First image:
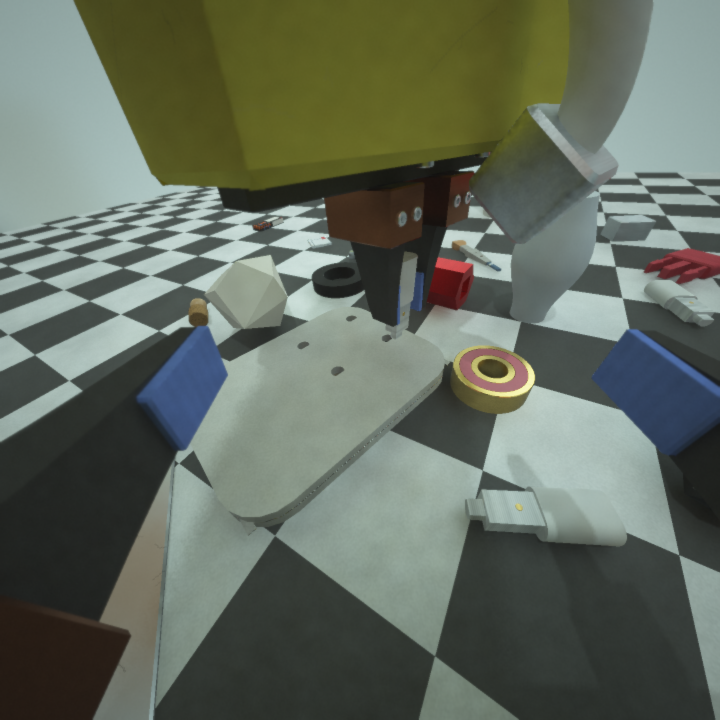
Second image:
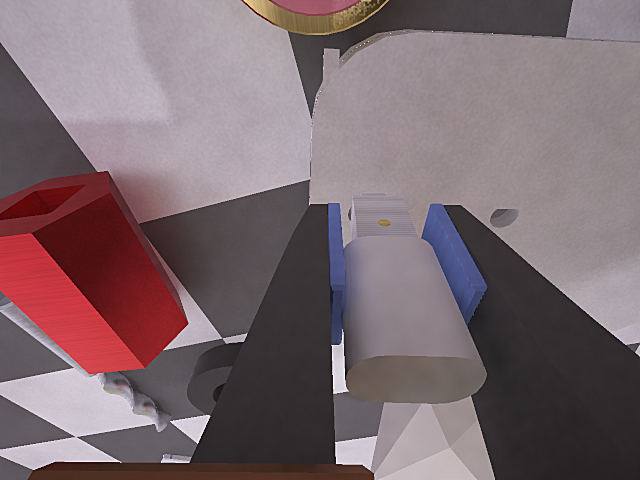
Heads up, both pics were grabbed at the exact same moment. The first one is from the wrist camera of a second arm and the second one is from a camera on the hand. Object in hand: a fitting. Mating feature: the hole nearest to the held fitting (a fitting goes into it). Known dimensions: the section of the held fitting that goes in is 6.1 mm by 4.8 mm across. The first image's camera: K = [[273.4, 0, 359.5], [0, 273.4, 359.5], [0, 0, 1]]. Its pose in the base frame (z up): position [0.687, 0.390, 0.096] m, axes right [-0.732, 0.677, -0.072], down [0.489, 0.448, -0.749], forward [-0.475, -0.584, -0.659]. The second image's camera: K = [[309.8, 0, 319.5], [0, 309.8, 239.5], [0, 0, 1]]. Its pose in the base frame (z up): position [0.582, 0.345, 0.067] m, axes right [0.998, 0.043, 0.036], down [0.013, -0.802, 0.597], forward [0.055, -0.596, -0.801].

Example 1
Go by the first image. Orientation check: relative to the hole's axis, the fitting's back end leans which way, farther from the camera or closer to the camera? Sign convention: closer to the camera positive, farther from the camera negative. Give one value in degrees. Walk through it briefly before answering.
If it were straight, the fitting would be seen about 53° from end-on
It's seen about 56° from end-on
Its back end leans 56 - 53 = 3° farther from the camera, so its leading end points closer to the camera
=> -3

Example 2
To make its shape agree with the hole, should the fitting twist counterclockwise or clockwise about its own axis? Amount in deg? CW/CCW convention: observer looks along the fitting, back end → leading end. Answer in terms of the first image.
Clockwise, 2°

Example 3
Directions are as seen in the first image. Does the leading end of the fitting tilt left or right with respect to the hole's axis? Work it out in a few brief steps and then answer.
Leading end at (396, 336)
30 mm back along its center line: (400, 282)
If it were straight, that would be at (397, 284)
The difference has a component of 2.9 px right
At about 2.19 px/mm, that's 2.9 / 2.19 = 1.3 mm
Its back end leans asin(1.3 / 30) = 2° that way, so its leading end points left
=> Left

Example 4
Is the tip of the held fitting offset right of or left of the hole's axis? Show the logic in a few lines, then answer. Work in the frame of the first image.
Leading end at (396, 336), hole at (387, 338)
Gap along the axis ≈ 5.2 mm
Pushed straight in, it lands at (396, 344)
Its miss has a component of 8.7 px right
Scale that way ≈ 1.82 px/mm
Offset = 8.7 / 1.82 = 4.8 mm
=> Right

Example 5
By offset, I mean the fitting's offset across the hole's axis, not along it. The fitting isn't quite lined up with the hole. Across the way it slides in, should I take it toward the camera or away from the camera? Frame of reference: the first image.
away

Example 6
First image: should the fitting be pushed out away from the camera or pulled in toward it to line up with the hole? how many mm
pushed out away from the camera, 5.3 mm
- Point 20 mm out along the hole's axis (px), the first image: (387, 307)
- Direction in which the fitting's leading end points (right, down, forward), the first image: [0.02, 0.78, 0.63]
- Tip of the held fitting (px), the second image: (372, 199)
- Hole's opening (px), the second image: (362, 213)
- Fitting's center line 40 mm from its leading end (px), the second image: (410, 366)
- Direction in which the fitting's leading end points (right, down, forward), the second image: [0.03, -0.59, 0.80]
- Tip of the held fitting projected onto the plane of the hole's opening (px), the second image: (368, 188)

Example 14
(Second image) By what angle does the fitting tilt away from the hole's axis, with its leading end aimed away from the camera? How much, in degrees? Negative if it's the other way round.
1

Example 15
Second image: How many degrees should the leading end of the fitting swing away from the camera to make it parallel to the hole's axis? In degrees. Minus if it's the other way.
-1
